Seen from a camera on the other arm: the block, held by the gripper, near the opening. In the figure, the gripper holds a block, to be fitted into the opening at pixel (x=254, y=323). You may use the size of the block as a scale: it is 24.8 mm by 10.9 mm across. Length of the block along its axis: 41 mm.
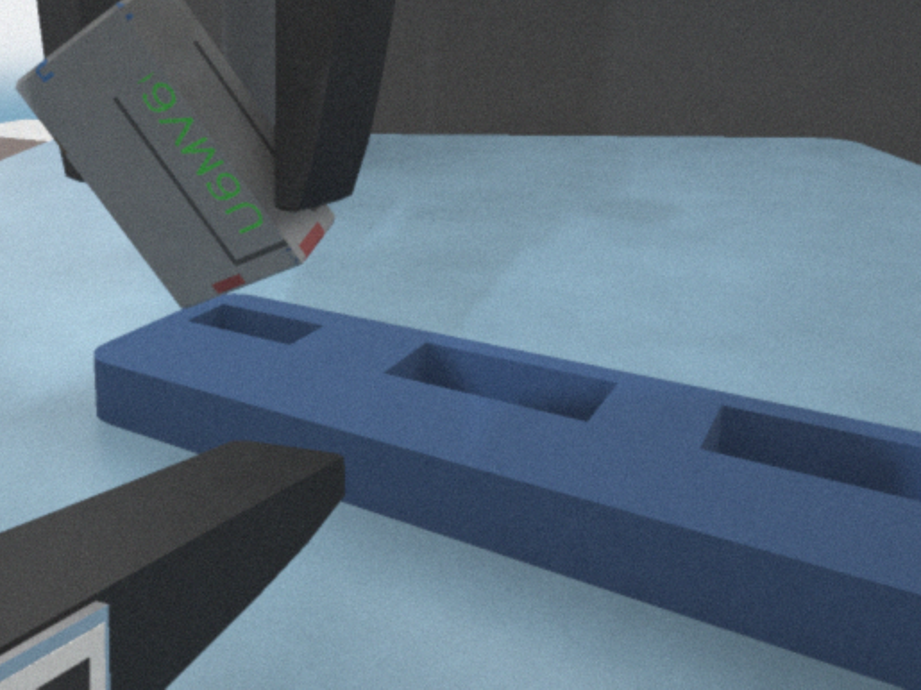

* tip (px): (258, 267)
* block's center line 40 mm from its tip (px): (88, 33)
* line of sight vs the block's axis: 75.1 degrees
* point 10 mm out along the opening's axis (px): (253, 278)
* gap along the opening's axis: 32.8 mm
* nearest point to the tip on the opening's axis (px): (251, 175)
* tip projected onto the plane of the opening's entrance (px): (263, 482)
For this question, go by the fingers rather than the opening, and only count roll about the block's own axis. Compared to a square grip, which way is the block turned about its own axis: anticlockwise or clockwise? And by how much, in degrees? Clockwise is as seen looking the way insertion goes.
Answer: anticlockwise, 5.2 degrees
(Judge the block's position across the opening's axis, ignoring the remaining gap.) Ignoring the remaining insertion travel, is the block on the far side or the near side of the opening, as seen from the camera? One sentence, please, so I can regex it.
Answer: It is on the near side.
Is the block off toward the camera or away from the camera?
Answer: toward the camera
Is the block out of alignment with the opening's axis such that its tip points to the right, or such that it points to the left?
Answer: right
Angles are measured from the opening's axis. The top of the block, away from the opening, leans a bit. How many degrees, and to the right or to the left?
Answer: 33.7° to the left
